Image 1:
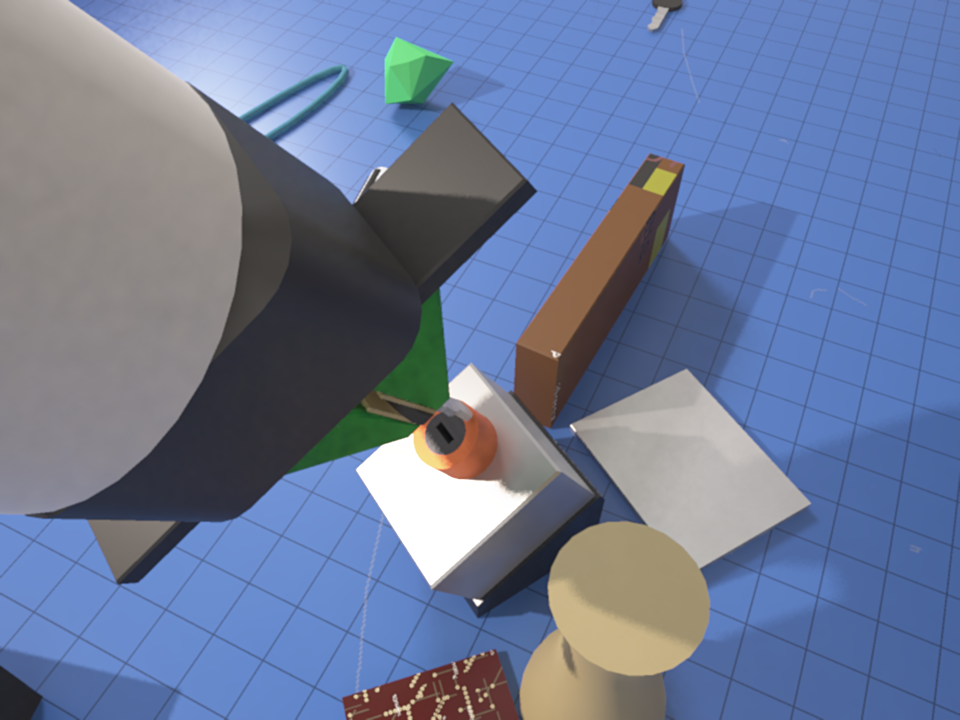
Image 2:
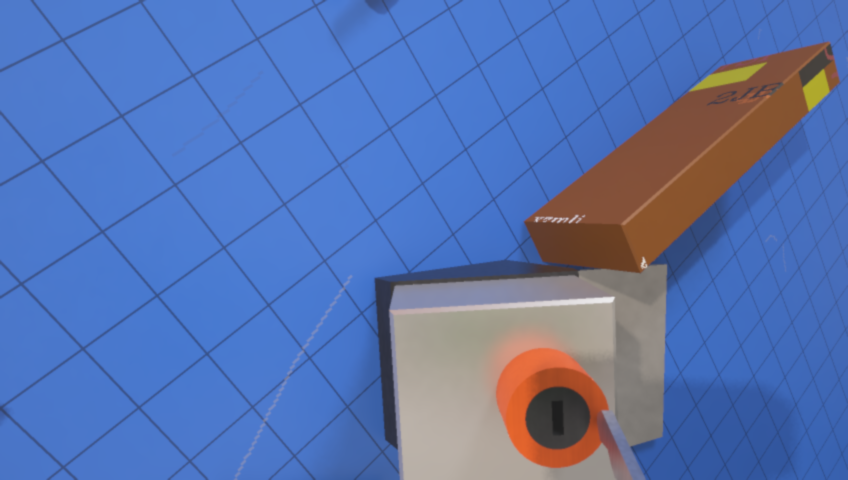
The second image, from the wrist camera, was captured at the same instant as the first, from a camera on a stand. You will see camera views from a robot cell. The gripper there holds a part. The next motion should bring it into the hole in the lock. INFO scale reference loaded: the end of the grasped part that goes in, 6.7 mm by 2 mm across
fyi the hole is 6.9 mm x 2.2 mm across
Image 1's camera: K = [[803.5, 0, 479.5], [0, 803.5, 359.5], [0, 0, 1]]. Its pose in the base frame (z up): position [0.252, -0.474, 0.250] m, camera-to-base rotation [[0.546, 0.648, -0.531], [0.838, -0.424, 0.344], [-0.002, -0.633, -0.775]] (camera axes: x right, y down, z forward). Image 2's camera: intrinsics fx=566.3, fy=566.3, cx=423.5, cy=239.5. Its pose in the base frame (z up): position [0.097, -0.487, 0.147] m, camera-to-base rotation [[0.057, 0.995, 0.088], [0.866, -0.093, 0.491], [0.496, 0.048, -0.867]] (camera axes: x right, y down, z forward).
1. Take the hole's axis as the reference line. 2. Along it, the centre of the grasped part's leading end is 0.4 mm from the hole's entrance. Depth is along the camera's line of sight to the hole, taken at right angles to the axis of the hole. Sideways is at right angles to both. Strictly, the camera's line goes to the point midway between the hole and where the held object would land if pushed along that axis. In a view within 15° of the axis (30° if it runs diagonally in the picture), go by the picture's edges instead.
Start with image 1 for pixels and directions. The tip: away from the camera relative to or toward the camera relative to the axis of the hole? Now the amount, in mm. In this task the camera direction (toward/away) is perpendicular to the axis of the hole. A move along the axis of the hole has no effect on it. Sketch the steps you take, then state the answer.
Image 1: tip at (467, 412), hole at (444, 433)
Image 2: tip at (602, 418), hole at (557, 418)
Let g be the gap along the axis, d the offset away from image 1's camera, and s the offset downward in image 1
s ≈ -8.1 mm
In image 1 it looks -2.5 mm out along the axis: 0.52 g + 0.85 d + 0.03 s = -2.5
In image 2 it looks 4.1 mm out along the axis: 0.44 g - 0.88 d - 0.18 s = 4.1
Solving: g = 0.3 mm, d = -2.8 mm
Answer: toward, 2.8 mm

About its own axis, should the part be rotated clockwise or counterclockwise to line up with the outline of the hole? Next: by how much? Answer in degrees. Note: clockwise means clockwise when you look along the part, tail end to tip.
counterclockwise, 2°

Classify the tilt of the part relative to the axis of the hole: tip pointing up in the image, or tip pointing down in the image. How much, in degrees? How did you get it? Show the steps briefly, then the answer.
Tip at (467, 412)
10 mm back along its center line: (452, 407)
If it were straight, that would be at (451, 401)
The difference has a component of 4.8 px down in the image
At about 3.82 px/mm, that's 4.8 / 3.82 = 1.3 mm
Its tail end leans asin(1.3 / 10) = 7° that way, so its tip points up in the image
Answer: up, 7°

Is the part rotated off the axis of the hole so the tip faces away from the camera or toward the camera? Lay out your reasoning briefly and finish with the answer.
Tip at (467, 412)
10 mm back along its center line: (452, 407)
If it were straight, that would be at (451, 401)
The difference has a component of 3.2 px toward the camera
At about 3.23 px/mm, that's 3.2 / 3.23 = 1.0 mm
Its tail end leans asin(1.0 / 10) = 6° that way, so its tip points away from the camera
Answer: away
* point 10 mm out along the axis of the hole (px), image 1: (428, 422)
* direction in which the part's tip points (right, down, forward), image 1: [0.40, 0.20, 0.90]
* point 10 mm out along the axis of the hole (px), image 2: (571, 440)
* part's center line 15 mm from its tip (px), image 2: (623, 465)
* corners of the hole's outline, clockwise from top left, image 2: (551, 401), (562, 400), (563, 434), (552, 435)
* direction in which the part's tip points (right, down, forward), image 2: [0.07, -0.22, 0.97]
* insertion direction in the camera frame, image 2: [-0.01, -0.09, 1.00]
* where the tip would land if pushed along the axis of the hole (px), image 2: (601, 417)
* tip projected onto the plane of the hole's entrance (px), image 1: (468, 413)
